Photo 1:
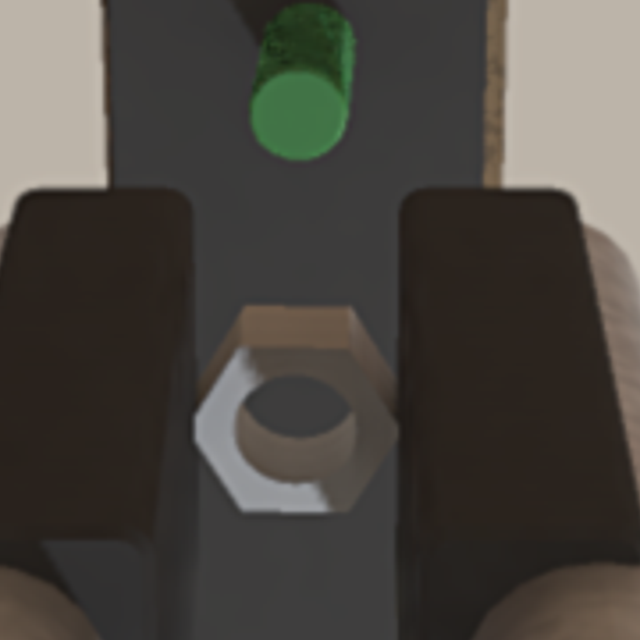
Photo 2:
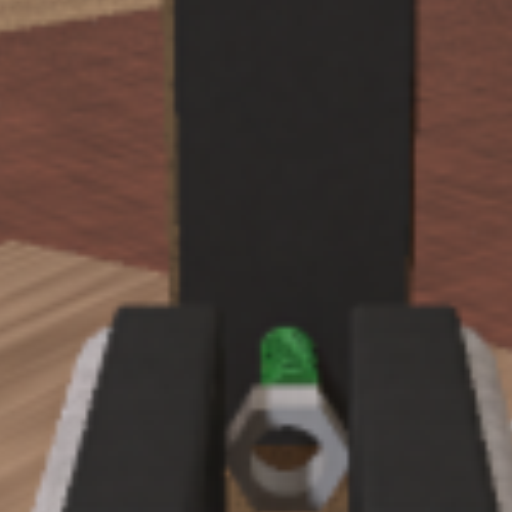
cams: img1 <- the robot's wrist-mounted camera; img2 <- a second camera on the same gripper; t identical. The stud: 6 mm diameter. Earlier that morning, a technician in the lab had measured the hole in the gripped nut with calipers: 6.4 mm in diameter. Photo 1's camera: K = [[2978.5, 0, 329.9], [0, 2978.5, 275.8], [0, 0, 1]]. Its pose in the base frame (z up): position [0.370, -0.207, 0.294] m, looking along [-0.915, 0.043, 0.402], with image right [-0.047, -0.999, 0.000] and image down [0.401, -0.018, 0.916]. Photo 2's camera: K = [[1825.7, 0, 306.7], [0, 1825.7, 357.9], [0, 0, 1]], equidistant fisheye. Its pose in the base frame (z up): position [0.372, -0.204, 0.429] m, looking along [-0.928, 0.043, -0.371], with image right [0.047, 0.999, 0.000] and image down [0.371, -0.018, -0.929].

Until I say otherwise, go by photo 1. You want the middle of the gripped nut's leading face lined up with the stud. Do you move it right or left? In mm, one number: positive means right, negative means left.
-2.2
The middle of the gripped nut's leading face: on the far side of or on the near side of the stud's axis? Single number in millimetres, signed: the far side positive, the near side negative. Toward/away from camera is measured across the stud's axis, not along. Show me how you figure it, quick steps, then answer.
Photo 1: leading end at (298, 385), stud at (297, 114)
Photo 2: leading end at (286, 437), stud at (291, 398)
Let g be the gap along the axis, d the offset away from photo 1's camera, and s the offset to the right in photo 1
s ≈ 2.2 mm
In photo 1 it looks 14.2 mm out along the axis: 0.36 g + 0.93 d - 0.02 s = 14.2
In photo 2 it looks 3.3 mm out along the axis: 0.39 g - 0.9 d - 0.2 s = 3.3
Solving: g = 23.7 mm, d = 6.1 mm
Final answer: 6.1
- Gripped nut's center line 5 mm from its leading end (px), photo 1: (294, 429)
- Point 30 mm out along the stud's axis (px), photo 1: (264, 323)
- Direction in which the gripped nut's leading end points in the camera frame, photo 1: [0.03, -0.42, 0.91]
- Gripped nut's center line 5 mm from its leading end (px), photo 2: (287, 460)
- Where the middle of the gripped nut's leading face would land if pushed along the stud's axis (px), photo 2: (277, 338)
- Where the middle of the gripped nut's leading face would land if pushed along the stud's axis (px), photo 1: (320, 214)
